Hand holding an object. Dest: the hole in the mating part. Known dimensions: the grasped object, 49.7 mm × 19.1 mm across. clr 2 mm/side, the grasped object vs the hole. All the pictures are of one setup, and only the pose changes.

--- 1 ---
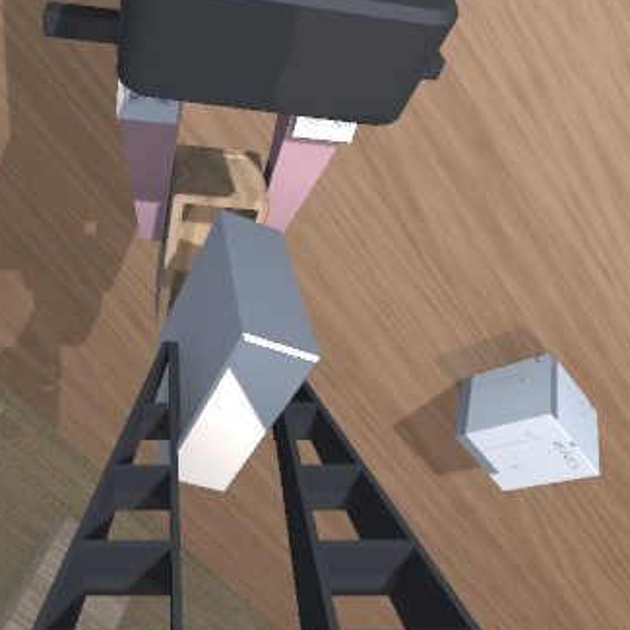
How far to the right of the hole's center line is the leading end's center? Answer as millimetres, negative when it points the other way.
2.0
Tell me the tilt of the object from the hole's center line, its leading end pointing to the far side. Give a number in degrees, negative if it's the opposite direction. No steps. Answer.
6
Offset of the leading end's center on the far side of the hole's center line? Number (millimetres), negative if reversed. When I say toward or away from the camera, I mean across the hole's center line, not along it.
-8.1
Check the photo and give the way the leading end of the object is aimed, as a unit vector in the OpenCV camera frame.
[-0.01, -0.64, 0.76]

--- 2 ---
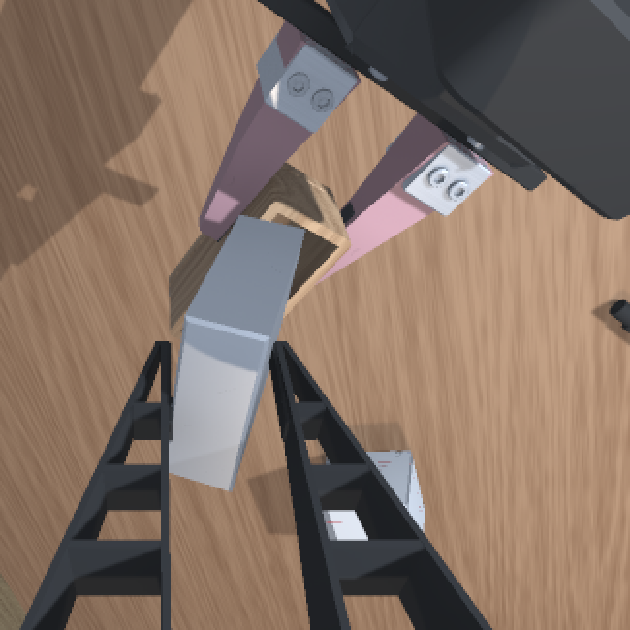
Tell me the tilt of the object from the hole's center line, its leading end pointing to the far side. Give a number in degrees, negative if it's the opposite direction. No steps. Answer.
13
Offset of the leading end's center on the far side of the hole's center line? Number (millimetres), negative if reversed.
-4.2
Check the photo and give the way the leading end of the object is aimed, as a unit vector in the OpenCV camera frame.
[0.30, -0.56, 0.77]

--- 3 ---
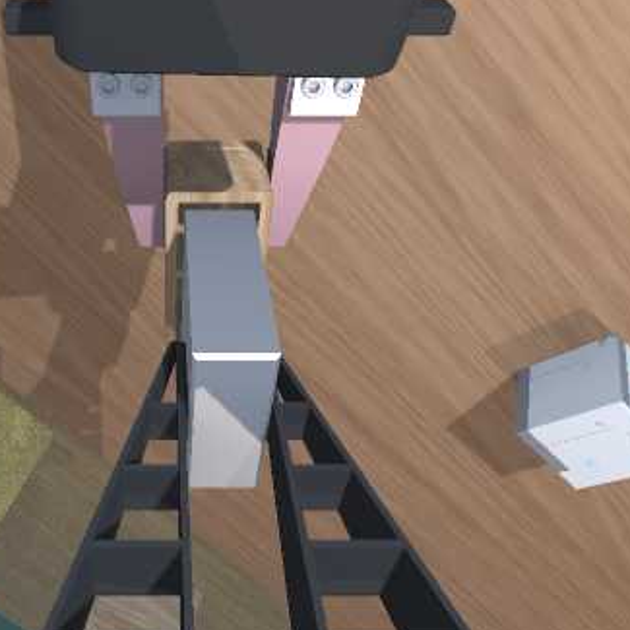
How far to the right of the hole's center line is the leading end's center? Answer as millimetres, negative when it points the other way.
0.0
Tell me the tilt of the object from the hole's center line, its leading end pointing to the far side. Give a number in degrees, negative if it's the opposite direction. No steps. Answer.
0
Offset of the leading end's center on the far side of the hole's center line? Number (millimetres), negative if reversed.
0.0
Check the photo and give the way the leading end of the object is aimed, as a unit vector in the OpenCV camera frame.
[0.00, -0.70, 0.71]

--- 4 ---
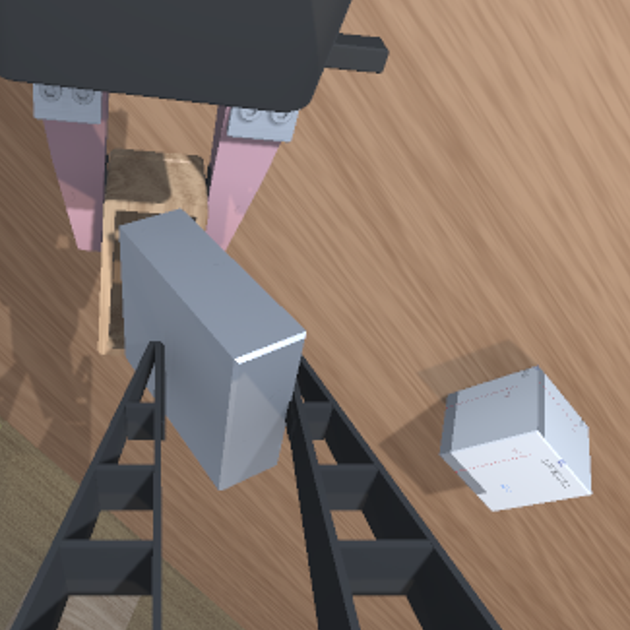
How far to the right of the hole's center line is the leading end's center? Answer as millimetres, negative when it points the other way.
0.5
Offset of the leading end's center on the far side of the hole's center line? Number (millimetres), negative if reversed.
-4.2
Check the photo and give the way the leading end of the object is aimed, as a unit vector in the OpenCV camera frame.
[-0.47, -0.63, 0.62]

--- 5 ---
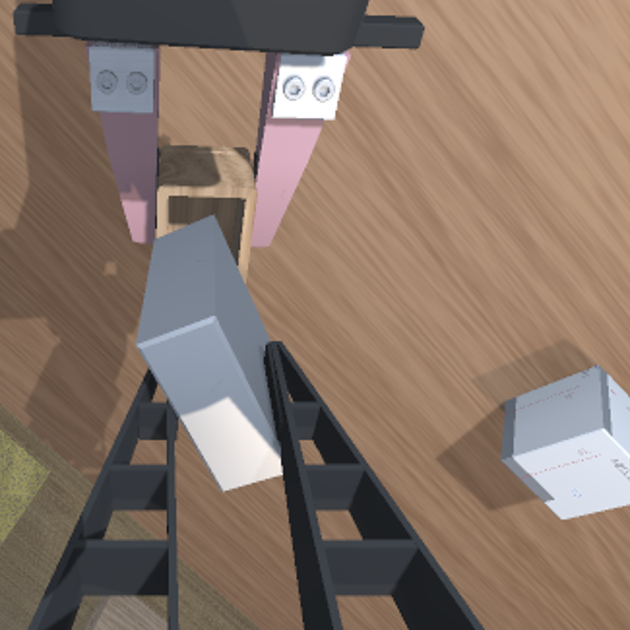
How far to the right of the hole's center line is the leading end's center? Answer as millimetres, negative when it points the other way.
4.6
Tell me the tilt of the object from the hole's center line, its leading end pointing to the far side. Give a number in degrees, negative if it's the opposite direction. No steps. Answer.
6
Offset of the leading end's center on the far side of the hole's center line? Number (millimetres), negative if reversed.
0.9
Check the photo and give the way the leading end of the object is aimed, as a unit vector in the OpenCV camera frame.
[0.06, -0.57, 0.82]

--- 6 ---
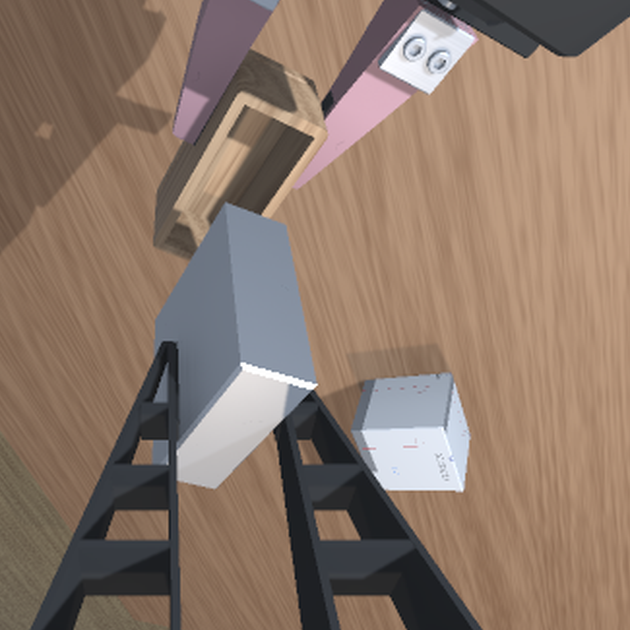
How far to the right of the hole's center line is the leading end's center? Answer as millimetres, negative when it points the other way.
-6.7
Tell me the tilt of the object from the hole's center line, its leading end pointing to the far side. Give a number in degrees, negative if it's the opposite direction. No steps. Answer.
0
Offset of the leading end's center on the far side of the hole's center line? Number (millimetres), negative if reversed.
12.4
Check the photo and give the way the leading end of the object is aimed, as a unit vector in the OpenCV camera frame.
[0.01, -0.76, 0.65]

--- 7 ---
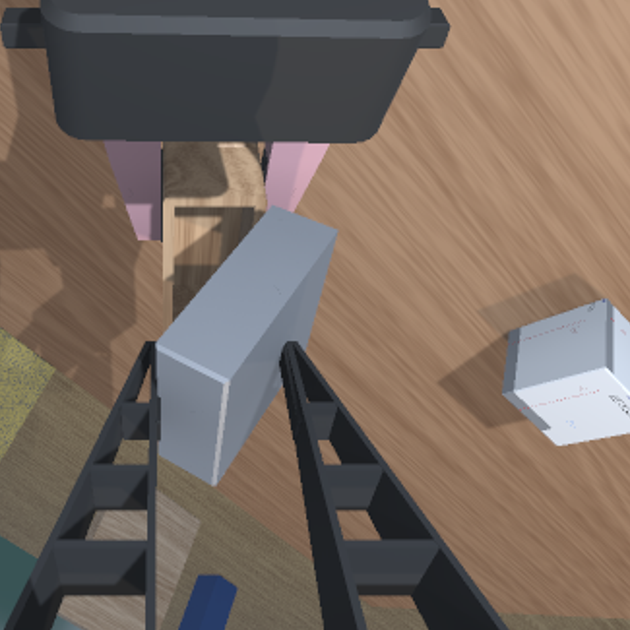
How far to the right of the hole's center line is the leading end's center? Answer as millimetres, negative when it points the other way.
24.6
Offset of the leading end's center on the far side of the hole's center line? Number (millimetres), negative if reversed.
-3.7
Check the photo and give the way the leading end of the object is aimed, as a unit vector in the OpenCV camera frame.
[0.55, -0.67, 0.51]

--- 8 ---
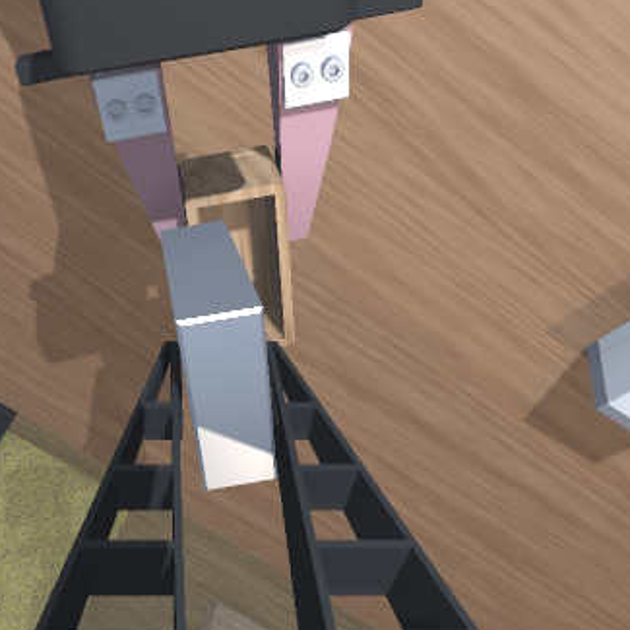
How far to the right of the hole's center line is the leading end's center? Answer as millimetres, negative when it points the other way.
-14.4
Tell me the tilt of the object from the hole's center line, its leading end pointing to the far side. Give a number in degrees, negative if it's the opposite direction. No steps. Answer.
7
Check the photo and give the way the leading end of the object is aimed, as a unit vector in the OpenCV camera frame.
[-0.06, -0.51, 0.86]
